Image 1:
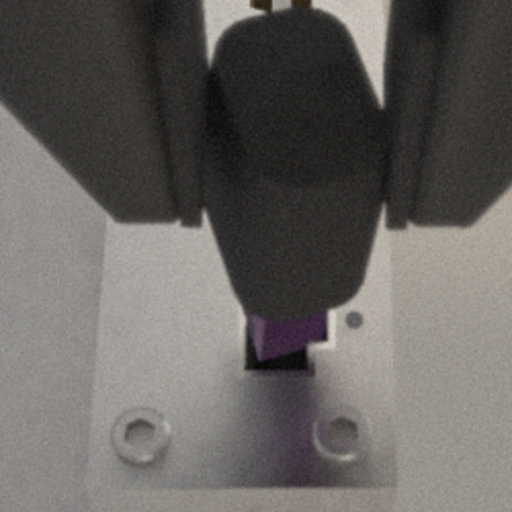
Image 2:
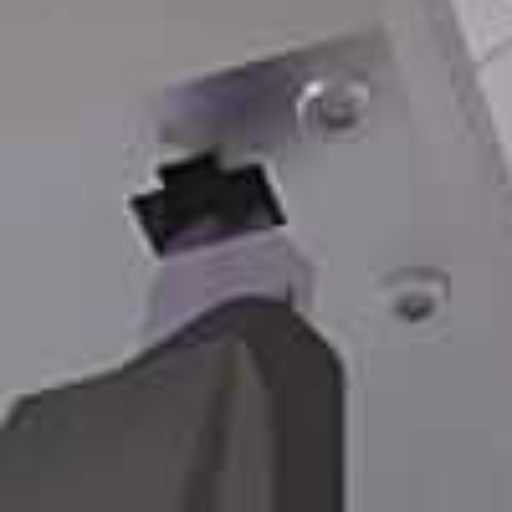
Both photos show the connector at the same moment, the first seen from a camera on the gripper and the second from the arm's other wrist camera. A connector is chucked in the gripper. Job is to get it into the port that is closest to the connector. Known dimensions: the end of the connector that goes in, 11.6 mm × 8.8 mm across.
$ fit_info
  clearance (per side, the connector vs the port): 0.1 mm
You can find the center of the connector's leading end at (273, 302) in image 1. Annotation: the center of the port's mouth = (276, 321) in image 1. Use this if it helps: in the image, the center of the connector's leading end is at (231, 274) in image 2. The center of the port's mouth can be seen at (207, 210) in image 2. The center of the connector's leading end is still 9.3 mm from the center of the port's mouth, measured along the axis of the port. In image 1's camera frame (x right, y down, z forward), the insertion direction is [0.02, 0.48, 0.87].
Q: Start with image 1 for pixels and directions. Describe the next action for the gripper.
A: Swing the connector's rear end 6° left and 3° away from the camera, pivoting on its tip. Turn it 19° clockwise, as seen from its rear end. Shift the connector 3 mm away from the camera. Then push it straight in.
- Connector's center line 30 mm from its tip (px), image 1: (293, 149)
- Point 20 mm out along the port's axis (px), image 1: (267, 225)
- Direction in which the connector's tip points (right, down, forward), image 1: [-0.08, 0.44, 0.90]
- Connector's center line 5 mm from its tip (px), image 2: (228, 310)
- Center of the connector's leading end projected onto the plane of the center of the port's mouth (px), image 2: (237, 202)
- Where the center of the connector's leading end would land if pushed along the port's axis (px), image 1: (276, 343)
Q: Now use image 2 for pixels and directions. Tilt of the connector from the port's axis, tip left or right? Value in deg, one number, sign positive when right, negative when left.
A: 0
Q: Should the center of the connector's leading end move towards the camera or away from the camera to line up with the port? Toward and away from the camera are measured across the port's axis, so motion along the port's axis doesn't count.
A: Away
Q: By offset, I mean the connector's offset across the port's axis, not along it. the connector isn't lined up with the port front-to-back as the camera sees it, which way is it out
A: forward, toward the camera
